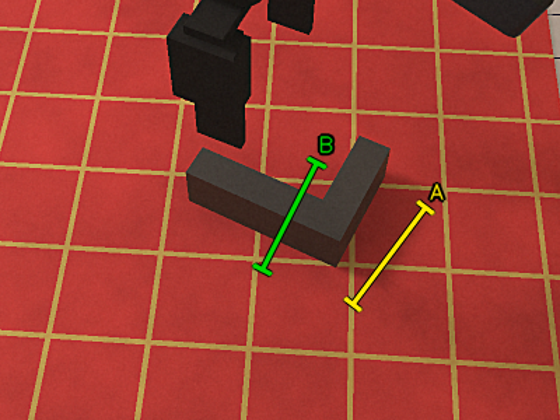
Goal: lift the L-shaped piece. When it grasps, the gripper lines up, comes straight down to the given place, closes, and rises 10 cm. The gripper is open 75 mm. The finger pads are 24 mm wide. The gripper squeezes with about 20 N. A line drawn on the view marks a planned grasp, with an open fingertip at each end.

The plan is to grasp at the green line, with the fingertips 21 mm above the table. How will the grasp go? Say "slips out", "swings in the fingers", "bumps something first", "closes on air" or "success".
success
